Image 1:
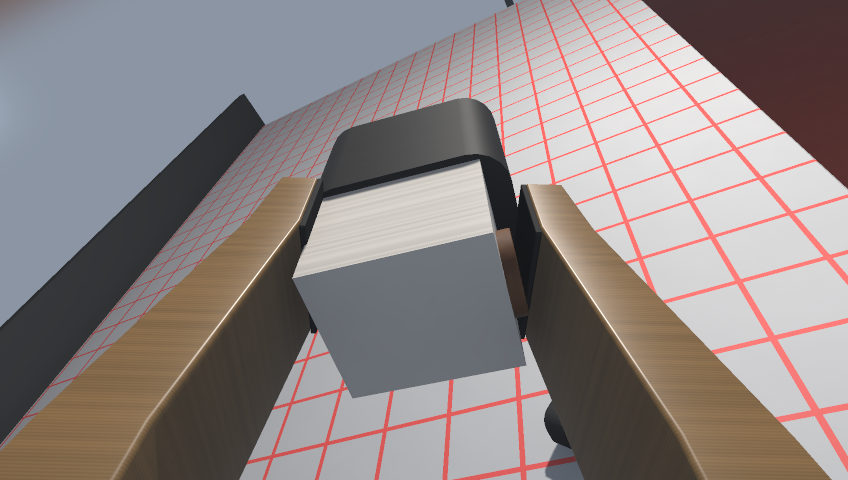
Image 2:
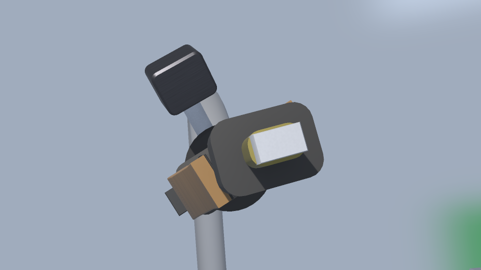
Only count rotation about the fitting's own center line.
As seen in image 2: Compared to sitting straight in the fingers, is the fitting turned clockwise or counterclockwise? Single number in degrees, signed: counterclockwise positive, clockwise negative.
-17

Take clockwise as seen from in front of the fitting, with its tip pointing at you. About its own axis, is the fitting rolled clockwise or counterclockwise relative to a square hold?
Clockwise

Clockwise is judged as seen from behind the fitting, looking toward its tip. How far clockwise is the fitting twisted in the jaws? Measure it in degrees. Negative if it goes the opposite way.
-17

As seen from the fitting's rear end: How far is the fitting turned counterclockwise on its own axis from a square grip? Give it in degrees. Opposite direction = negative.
+17

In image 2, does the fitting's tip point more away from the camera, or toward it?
Toward
